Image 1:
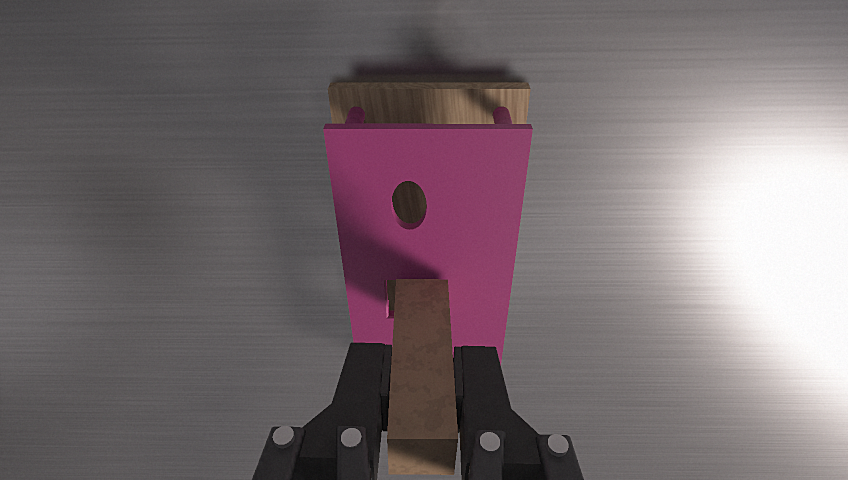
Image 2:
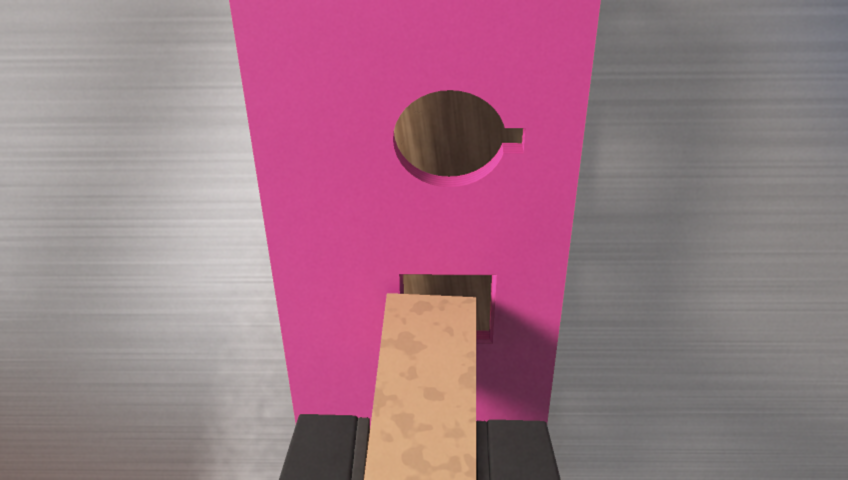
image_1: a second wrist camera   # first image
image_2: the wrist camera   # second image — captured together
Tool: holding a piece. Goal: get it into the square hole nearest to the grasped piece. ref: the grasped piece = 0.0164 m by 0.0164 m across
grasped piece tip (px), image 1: [421, 297]
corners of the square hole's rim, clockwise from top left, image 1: [385, 281], [437, 281], [436, 317], [388, 317]
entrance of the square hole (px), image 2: [447, 310]
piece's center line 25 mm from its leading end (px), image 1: [421, 358]
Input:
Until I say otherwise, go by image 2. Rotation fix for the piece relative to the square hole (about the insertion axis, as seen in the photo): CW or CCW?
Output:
CCW
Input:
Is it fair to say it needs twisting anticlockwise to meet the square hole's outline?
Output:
Yes
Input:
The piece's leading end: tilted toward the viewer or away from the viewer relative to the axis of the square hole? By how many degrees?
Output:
0°
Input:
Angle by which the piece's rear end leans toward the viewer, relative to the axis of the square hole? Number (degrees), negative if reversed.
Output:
0
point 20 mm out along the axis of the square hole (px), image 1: [409, 346]
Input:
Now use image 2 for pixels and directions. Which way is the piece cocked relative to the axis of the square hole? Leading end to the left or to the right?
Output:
right
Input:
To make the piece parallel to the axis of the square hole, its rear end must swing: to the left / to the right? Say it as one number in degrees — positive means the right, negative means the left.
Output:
+2
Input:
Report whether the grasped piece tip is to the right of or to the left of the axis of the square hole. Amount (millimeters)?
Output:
3 mm left
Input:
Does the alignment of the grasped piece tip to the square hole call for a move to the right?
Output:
yes
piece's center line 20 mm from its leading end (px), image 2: [425, 408]
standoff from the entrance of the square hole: 2 mm
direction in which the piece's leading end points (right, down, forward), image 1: [-0.01, -0.61, 0.79]
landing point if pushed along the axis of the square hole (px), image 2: [430, 320]
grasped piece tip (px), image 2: [430, 327]
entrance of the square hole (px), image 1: [412, 299]
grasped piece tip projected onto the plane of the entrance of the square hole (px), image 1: [421, 293]
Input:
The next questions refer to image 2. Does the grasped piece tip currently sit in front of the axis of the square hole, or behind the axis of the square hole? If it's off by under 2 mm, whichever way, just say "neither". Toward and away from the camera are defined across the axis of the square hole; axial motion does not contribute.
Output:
behind
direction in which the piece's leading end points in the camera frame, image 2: [0.05, -0.62, 0.78]
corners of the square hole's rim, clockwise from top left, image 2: [402, 276], [493, 277], [489, 341], [404, 341]
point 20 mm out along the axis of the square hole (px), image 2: [447, 389]
